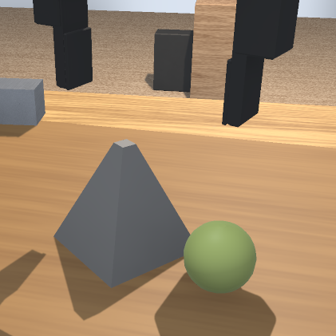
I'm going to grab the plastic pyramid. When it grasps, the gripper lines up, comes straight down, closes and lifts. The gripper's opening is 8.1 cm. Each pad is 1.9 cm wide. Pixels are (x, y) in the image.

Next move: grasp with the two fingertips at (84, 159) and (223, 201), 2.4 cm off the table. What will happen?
It slips out as the fingers close.
